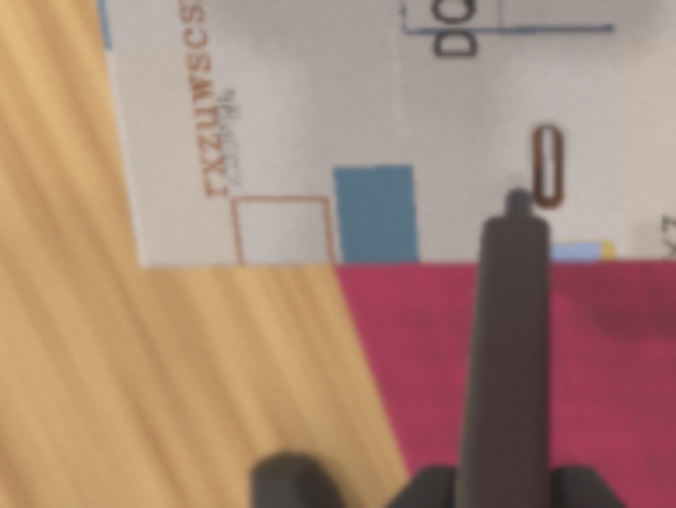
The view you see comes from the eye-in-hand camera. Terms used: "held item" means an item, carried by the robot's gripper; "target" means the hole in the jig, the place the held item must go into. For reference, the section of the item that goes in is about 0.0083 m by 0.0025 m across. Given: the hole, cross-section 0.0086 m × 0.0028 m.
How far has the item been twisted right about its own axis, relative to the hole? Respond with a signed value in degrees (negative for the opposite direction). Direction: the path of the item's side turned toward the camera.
+1

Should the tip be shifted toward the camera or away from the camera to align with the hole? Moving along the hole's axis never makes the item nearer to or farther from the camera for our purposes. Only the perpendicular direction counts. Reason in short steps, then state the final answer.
Tip at [519, 229], hole at [548, 168]
Gap along the axis ≈ 6.8 mm
Pushed straight in, it lands at [521, 189]
Its miss has a component of 22.0 px away from the camera
Scale that way ≈ 9.99 px/mm
Offset = 22.0 / 9.99 = 2.2 mm
Answer: toward

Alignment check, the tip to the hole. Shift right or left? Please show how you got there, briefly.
Tip at [519, 229], hole at [548, 168]
Gap along the axis ≈ 6.8 mm
Pushed straight in, it lands at [521, 189]
Its miss has a component of 25.8 px left
Scale that way ≈ 11.37 px/mm
Offset = 25.8 / 11.37 = 2.3 mm
Answer: right

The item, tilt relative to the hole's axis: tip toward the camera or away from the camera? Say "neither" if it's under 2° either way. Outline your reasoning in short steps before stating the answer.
Tip at [519, 229]
30 mm back along its center line: [507, 473]
If it were straight, that would be at [507, 473]
The difference has a component of 0.0 px away from the camera
At about 12.37 px/mm, that's 0.0 / 12.37 = 0.0 mm
Its rear end leans asin(0.0 / 30) = 0° that way
Answer: neither

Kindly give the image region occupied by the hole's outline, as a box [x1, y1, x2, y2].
[531, 124, 564, 210]

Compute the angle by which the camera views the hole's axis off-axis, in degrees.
29°

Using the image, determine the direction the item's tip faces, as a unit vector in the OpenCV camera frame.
[0.00, -0.40, 0.92]

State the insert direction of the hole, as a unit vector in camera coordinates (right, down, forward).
[0.00, -0.40, 0.92]

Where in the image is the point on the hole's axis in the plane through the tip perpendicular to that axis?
[547, 207]
